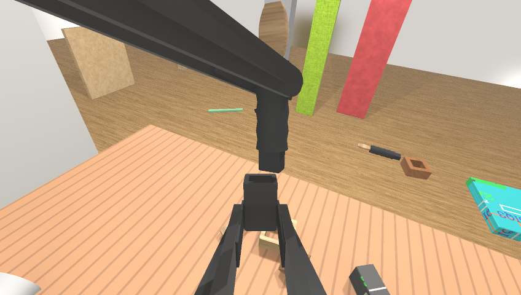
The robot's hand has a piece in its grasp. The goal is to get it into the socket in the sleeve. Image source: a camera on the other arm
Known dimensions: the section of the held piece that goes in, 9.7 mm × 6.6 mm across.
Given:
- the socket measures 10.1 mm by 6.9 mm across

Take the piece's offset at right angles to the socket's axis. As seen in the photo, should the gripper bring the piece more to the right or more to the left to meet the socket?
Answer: It should bring it more to the left.
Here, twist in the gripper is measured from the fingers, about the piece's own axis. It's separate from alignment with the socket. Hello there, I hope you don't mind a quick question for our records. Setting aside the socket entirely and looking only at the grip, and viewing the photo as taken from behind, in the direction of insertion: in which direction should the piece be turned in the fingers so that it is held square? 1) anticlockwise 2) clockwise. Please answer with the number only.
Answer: 2
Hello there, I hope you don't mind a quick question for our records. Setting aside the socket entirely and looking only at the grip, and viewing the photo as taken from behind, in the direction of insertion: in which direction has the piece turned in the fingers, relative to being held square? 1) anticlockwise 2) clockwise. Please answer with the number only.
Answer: 1
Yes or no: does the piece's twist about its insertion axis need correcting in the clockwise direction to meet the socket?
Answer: No
